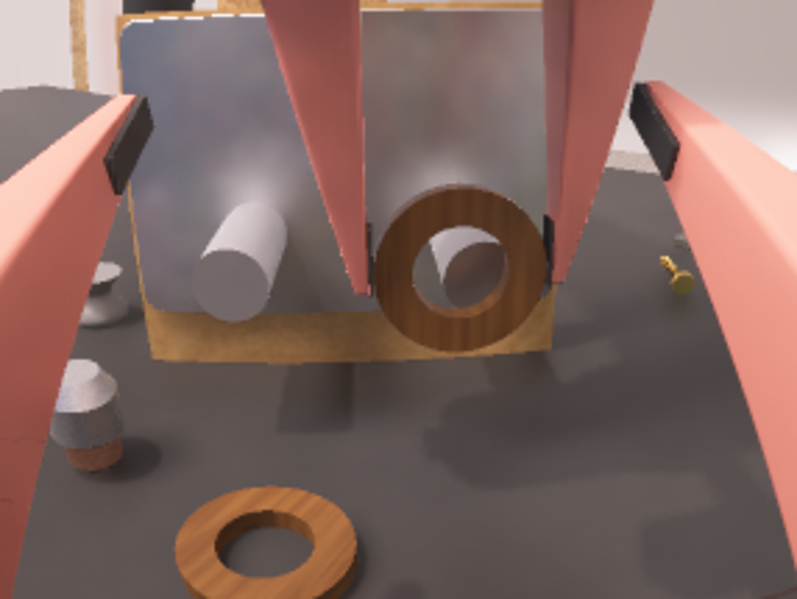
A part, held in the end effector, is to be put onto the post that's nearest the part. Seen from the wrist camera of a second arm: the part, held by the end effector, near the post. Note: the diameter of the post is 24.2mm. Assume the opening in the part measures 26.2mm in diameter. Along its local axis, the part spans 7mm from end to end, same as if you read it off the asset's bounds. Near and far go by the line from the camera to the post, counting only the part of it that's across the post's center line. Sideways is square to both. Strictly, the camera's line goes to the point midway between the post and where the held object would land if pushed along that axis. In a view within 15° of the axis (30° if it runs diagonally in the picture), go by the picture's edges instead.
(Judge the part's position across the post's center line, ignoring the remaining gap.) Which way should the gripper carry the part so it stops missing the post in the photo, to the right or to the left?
It should carry it to the right.

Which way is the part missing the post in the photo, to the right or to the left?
It's missing it to the left.

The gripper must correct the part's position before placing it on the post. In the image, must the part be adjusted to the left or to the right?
To the right

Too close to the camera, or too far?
Too close.
